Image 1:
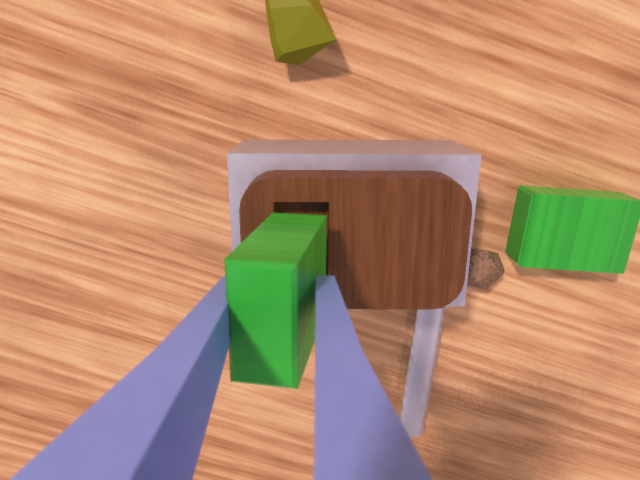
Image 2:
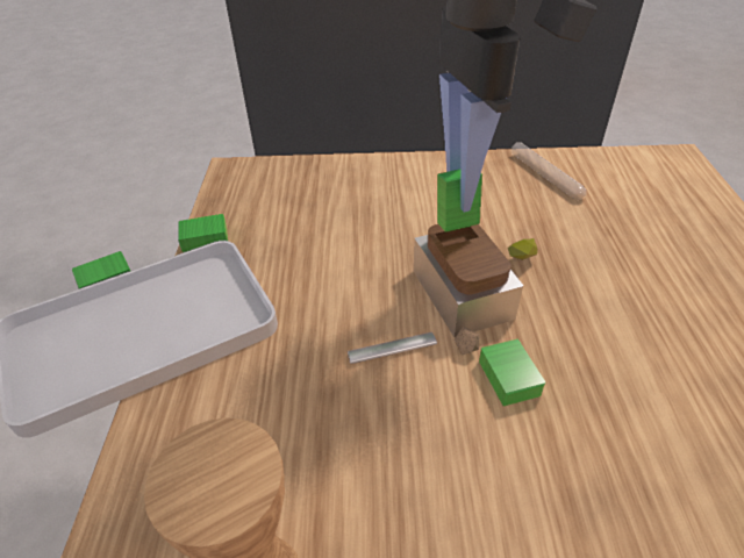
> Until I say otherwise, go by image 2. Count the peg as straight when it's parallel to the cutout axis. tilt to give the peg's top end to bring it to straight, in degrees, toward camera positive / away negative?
+9°
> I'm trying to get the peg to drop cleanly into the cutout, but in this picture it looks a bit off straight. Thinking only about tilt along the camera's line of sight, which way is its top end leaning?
Away from the camera
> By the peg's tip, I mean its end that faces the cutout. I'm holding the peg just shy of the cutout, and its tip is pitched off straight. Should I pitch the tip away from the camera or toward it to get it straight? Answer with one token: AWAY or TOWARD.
AWAY
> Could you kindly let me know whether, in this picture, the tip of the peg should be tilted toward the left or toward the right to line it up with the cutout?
The tip should be tilted toward the left.
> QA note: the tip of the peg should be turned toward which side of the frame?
Left
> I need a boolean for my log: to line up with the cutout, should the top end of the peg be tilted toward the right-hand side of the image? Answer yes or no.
yes
